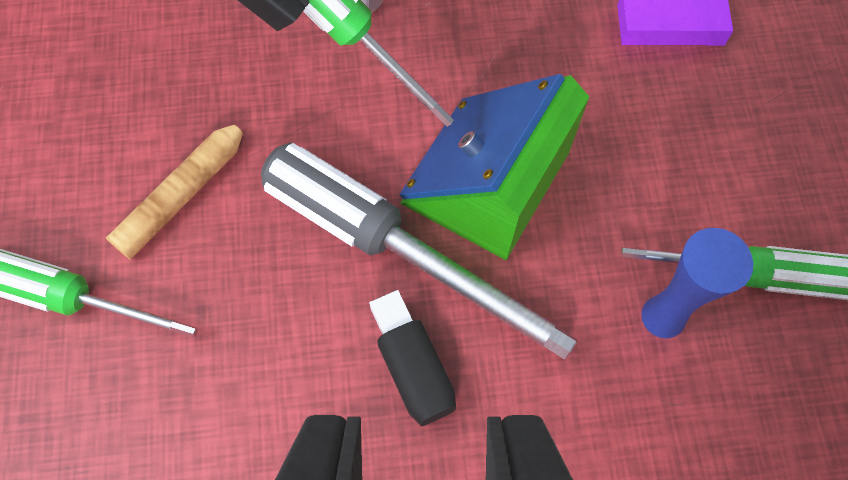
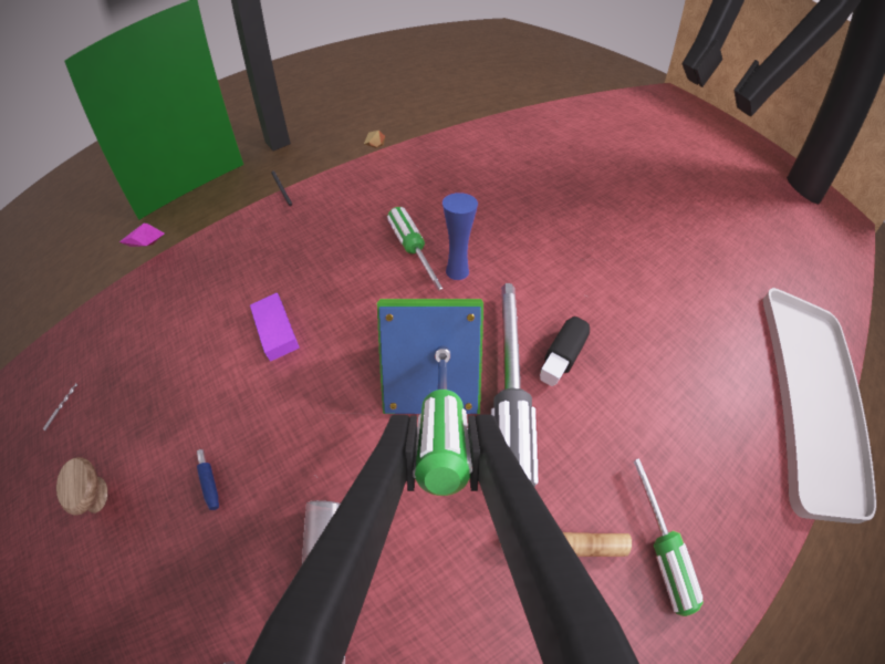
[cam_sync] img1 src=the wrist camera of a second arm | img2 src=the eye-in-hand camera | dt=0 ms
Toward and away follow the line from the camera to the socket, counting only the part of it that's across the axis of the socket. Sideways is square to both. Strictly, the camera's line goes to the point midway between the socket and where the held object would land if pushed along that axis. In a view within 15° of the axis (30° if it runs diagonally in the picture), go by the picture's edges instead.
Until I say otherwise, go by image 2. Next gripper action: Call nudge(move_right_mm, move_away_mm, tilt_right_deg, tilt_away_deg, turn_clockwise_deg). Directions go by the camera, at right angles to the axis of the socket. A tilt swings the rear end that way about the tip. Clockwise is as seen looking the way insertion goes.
nudge(0.1, -0.2, 0, 0, 0)
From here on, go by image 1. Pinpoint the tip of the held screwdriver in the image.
[450, 123]
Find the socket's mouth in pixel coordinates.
[465, 138]
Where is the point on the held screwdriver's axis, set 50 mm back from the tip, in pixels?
[358, 31]
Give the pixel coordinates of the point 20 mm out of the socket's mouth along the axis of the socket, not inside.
[431, 104]
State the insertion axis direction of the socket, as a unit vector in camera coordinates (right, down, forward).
[0.67, 0.60, 0.43]
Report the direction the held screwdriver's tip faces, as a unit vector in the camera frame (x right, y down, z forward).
[0.67, 0.60, 0.43]
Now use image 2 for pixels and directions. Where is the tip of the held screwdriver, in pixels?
[442, 362]
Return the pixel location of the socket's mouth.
[442, 356]
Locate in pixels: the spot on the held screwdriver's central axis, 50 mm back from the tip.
[442, 406]
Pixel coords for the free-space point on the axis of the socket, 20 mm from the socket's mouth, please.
[442, 370]
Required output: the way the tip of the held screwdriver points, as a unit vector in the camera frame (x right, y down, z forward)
[0.00, -0.28, 0.96]
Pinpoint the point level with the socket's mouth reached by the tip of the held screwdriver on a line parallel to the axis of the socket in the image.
[442, 356]
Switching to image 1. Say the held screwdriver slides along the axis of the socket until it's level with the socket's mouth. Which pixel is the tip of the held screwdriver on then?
[465, 138]
